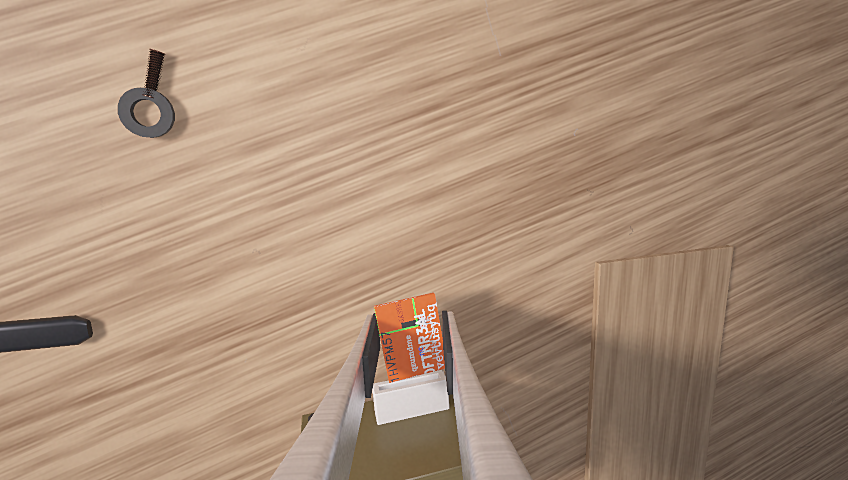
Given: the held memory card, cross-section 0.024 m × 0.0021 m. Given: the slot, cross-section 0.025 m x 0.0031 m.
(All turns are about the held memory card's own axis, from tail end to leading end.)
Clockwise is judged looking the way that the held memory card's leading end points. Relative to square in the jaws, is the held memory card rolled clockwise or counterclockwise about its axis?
Counterclockwise
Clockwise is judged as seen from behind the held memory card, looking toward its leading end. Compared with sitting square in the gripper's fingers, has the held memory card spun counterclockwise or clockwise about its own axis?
Counterclockwise
